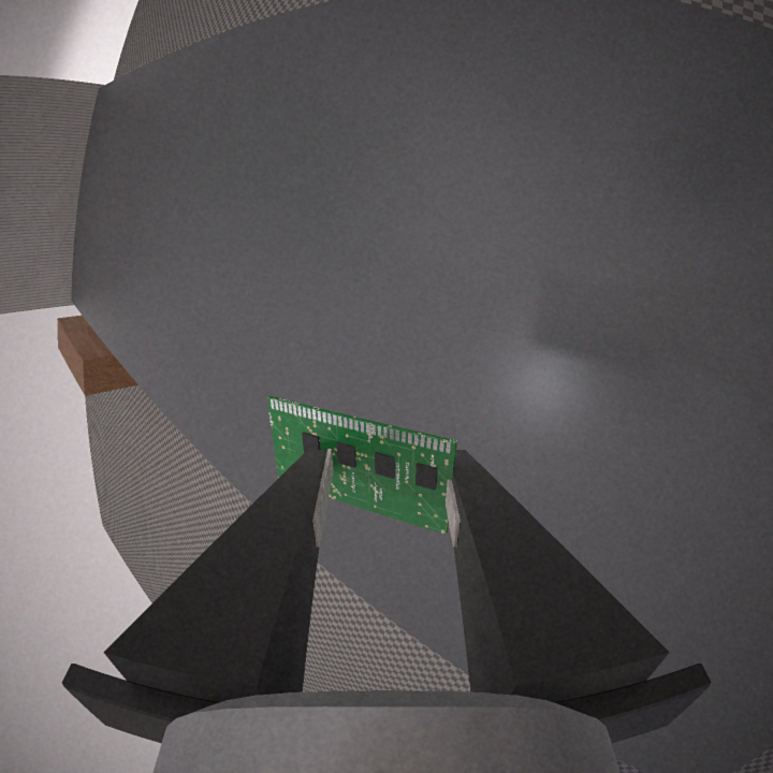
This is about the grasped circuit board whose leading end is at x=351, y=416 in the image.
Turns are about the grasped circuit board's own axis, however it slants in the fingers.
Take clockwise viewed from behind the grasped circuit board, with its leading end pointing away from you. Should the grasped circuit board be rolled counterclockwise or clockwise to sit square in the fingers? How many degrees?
Clockwise, 26°
